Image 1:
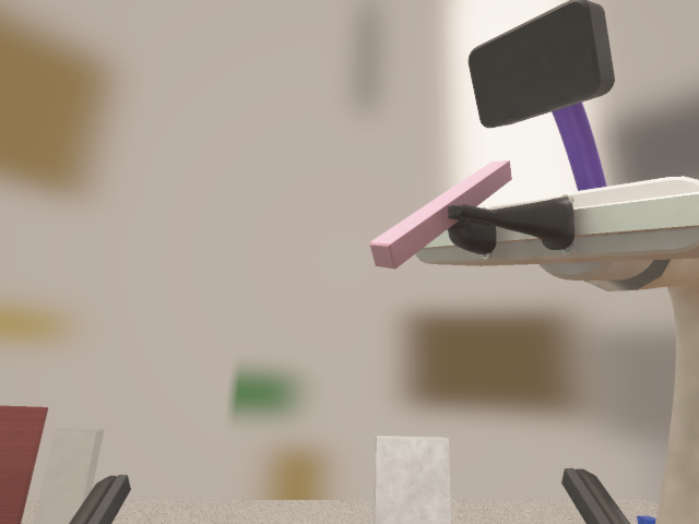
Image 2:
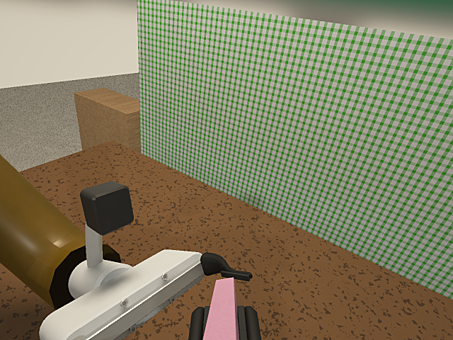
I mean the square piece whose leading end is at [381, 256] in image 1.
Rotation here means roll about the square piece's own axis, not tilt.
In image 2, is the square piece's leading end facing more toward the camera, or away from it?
Away
